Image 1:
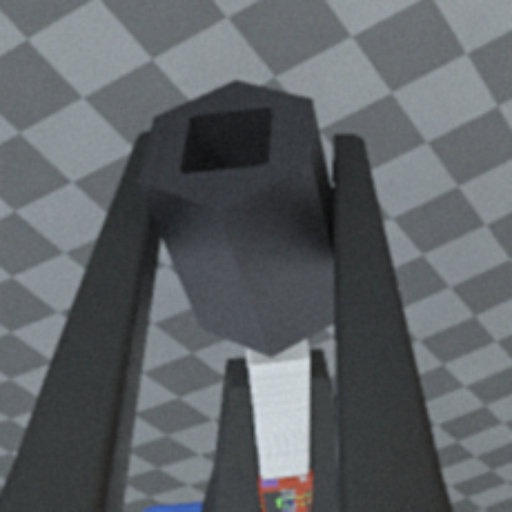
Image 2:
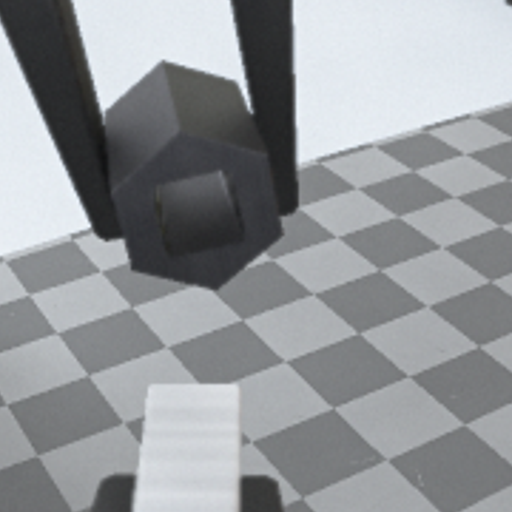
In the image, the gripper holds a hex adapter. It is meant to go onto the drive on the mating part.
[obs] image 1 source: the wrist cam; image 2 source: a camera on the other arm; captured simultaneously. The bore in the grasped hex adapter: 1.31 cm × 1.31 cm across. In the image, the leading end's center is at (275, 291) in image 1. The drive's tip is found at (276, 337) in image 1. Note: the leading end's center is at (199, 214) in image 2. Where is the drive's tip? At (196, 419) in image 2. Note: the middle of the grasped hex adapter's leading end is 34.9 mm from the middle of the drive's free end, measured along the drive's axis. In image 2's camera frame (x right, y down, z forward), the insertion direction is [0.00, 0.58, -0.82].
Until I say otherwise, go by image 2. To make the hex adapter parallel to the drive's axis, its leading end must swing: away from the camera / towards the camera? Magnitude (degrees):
7° away
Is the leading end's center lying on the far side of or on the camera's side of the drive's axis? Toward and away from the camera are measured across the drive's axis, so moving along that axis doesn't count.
camera's side
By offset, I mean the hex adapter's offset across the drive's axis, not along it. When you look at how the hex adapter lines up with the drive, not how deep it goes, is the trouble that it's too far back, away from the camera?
No
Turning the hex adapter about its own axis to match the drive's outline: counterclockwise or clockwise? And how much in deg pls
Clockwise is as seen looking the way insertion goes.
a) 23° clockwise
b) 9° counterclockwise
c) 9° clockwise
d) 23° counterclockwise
b
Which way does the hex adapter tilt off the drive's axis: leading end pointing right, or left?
right
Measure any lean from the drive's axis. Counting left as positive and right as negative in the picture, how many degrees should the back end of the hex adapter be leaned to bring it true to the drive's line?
-9°
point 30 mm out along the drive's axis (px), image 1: (272, 254)
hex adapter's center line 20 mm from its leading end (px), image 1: (250, 213)
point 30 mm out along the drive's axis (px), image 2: (205, 293)
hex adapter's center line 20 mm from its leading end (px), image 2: (186, 165)
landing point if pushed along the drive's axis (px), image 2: (186, 352)
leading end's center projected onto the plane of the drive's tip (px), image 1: (279, 385)
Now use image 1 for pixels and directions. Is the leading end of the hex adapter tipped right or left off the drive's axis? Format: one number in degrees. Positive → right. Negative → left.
10
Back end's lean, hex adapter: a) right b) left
b
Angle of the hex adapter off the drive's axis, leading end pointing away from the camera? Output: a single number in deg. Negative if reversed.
-5
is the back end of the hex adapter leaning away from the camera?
yes
